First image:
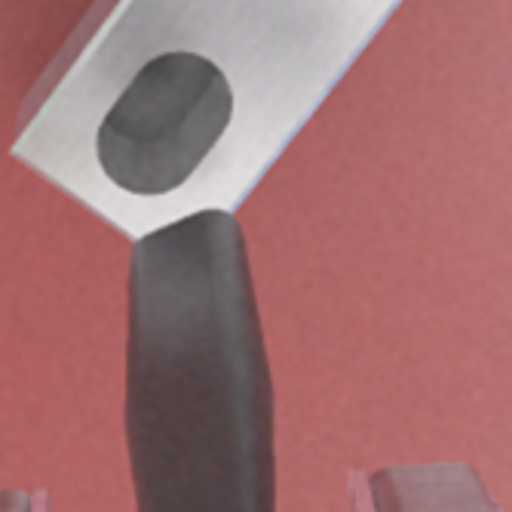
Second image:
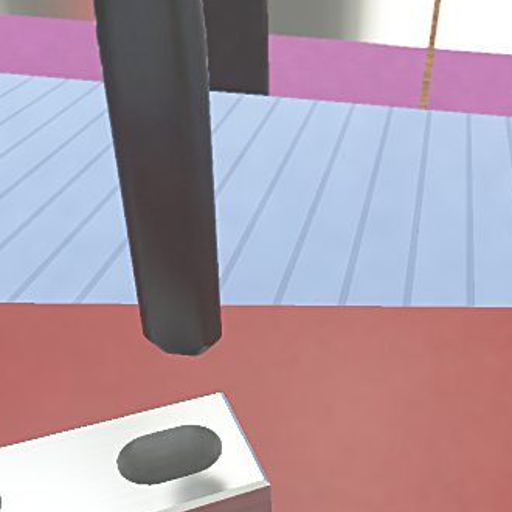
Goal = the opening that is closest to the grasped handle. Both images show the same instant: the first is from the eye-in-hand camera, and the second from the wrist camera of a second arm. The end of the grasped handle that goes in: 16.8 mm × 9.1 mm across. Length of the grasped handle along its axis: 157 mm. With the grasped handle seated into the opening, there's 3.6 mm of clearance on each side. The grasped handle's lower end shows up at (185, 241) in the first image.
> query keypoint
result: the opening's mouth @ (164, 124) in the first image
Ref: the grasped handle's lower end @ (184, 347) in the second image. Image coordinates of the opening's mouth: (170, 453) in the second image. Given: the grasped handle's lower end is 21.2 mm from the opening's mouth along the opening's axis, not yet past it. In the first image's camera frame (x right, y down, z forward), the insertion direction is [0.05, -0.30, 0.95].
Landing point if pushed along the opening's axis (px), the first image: (179, 200)
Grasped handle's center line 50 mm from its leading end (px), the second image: (158, 97)
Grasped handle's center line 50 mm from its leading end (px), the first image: (196, 380)
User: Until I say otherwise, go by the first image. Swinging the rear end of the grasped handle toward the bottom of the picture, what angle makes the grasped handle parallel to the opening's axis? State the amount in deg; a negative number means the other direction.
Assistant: -1
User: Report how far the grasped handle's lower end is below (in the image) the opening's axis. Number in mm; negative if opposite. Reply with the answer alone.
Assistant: 11.9
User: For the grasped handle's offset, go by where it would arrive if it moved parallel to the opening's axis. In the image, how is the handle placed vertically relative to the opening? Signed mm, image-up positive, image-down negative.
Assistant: -11.9 mm
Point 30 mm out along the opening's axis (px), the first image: (171, 175)
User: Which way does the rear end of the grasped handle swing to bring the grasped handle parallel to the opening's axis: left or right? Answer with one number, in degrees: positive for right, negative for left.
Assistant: 1
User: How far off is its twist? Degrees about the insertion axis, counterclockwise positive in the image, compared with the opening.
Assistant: -28
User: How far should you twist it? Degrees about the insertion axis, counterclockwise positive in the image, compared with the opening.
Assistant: +28
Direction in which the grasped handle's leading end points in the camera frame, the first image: [0.07, -0.31, 0.95]
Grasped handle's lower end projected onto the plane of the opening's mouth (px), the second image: (193, 419)
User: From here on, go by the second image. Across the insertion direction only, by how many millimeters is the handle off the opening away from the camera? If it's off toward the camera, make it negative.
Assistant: +10.3 mm
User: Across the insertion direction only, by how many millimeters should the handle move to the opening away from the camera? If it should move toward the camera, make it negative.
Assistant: -10.3 mm
